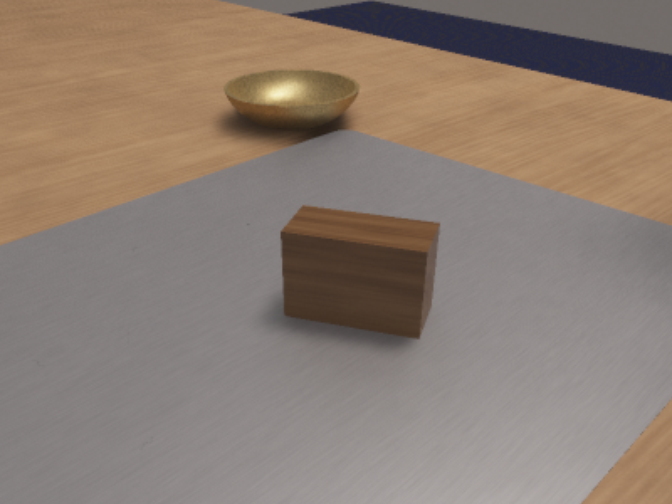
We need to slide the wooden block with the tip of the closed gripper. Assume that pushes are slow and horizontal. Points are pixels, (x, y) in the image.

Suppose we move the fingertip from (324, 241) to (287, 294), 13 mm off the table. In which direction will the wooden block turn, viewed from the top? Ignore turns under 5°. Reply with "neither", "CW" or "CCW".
CCW
